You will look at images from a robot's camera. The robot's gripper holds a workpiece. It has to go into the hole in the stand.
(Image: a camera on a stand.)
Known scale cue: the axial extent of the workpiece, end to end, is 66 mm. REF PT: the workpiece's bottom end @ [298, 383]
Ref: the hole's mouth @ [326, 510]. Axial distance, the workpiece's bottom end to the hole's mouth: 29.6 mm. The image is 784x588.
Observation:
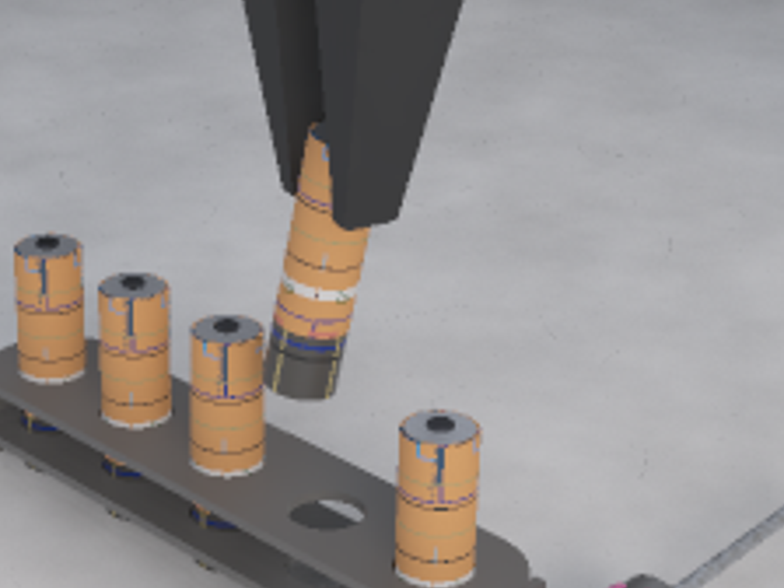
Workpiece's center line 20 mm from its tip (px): [313, 310]
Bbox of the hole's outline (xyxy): [286, 490, 365, 529]
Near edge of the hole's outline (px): [326, 529]
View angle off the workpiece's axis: 63 deg
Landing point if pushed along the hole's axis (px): [297, 491]

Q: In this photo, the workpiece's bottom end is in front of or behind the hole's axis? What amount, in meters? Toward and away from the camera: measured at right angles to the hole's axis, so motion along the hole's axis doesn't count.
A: Behind, 0.0090 m

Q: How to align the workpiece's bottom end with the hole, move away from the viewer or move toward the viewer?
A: Toward

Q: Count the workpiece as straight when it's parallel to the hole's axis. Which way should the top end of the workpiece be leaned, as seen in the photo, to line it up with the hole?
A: Left
